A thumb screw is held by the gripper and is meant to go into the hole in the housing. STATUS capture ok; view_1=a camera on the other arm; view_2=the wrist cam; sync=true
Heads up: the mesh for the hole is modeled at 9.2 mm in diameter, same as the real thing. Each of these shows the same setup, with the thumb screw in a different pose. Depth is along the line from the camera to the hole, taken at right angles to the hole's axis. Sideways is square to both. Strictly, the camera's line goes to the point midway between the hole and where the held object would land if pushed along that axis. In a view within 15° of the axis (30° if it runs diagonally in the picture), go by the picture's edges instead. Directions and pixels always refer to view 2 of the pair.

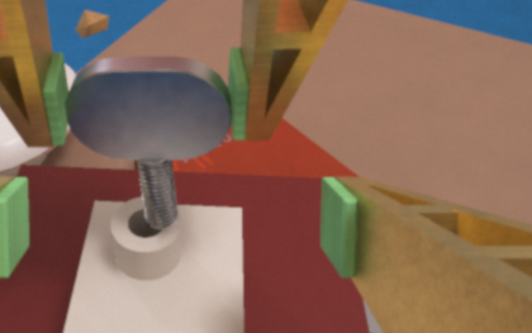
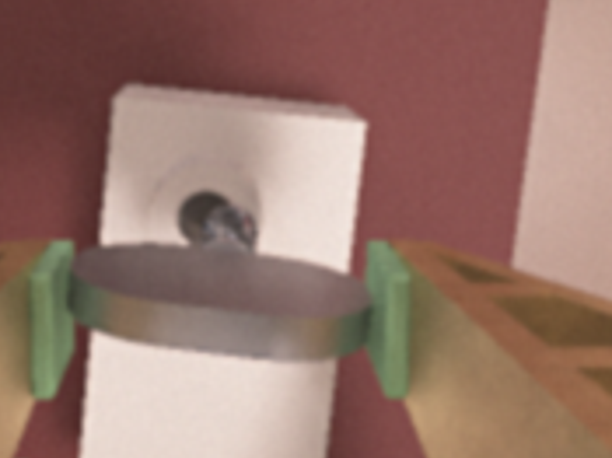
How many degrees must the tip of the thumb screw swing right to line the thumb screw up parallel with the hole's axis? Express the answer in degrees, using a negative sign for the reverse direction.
-3.3
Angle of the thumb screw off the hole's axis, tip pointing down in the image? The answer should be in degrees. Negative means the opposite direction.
0.7
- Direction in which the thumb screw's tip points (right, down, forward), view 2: [0.06, -0.09, 0.99]

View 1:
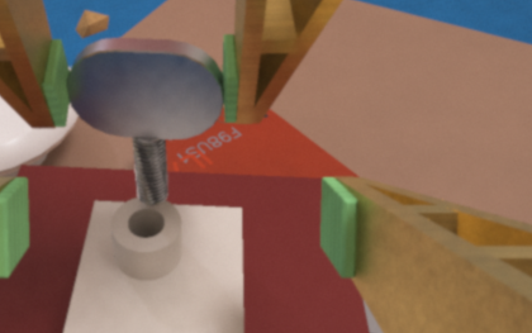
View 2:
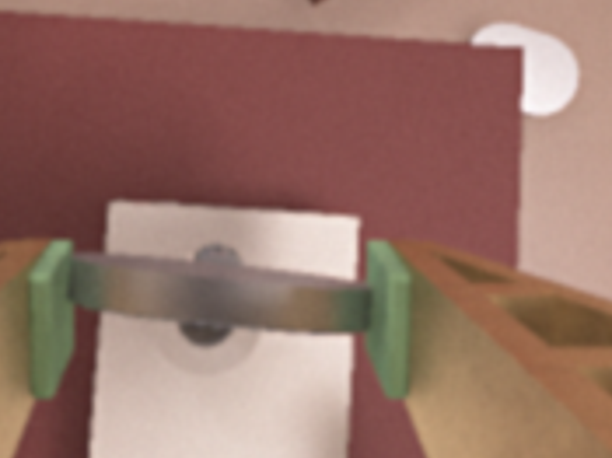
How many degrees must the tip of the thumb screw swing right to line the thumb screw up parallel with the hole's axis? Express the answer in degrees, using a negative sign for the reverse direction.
-0.7
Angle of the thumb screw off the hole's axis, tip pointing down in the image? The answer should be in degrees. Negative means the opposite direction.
0.1
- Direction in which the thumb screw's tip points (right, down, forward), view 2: [-0.01, 0.10, 0.99]

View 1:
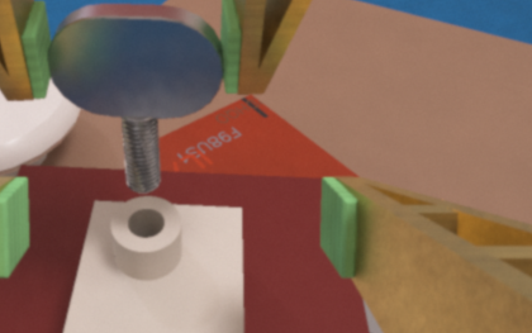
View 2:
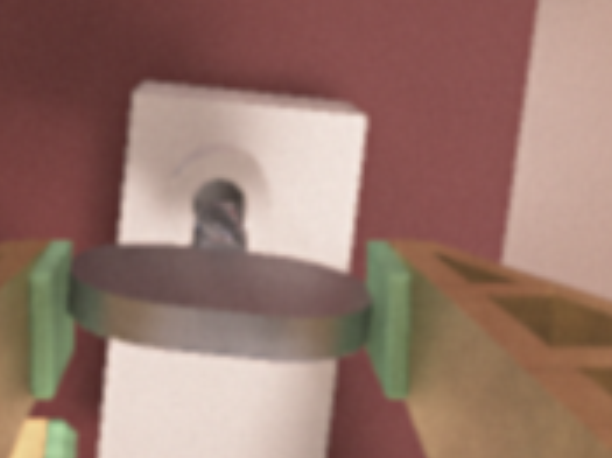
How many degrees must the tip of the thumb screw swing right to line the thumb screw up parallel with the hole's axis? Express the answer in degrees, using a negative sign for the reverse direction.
0.0
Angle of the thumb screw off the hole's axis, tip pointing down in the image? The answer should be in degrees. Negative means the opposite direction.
0.0
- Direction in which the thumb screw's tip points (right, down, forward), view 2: [0.00, -0.11, 0.99]

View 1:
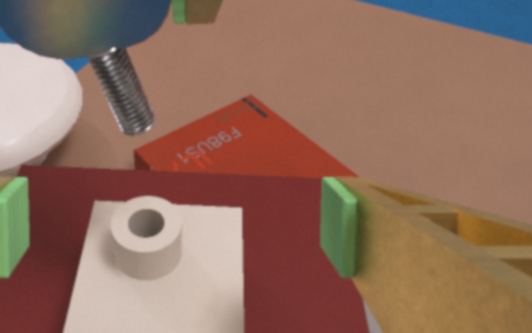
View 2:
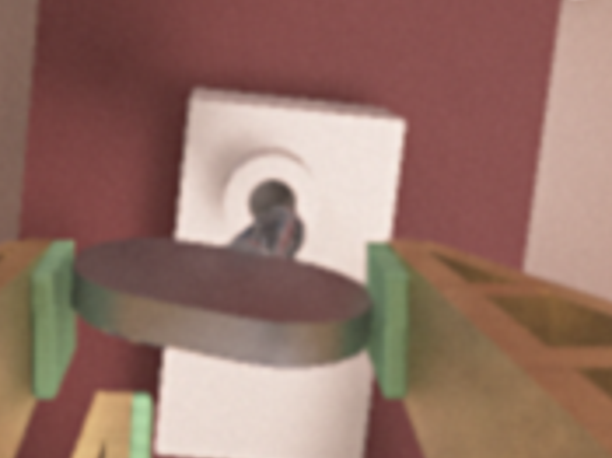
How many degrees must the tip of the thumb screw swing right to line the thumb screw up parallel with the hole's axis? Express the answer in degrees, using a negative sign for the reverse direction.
-16.1
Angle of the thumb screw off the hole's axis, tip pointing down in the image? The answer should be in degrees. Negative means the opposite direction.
0.7
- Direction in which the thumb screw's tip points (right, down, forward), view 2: [0.28, -0.09, 0.96]

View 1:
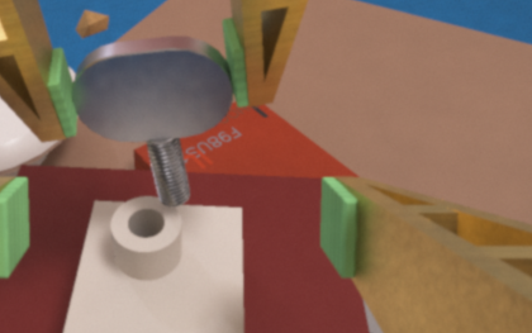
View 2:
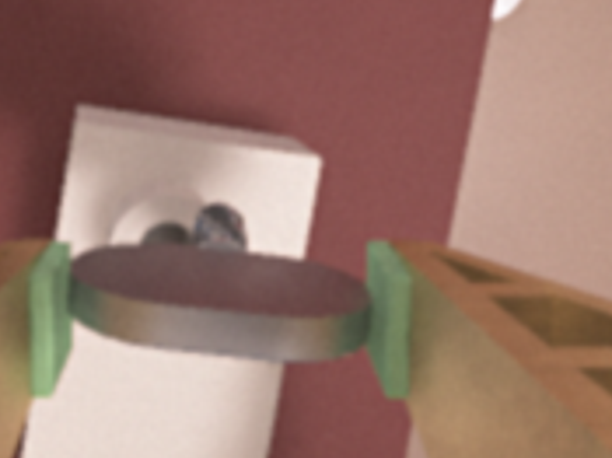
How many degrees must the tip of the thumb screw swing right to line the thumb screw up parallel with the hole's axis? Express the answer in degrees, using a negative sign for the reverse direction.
-6.8
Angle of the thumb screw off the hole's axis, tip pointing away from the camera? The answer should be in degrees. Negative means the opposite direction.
3.2
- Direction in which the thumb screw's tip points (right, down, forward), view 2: [0.00, -0.11, 0.99]
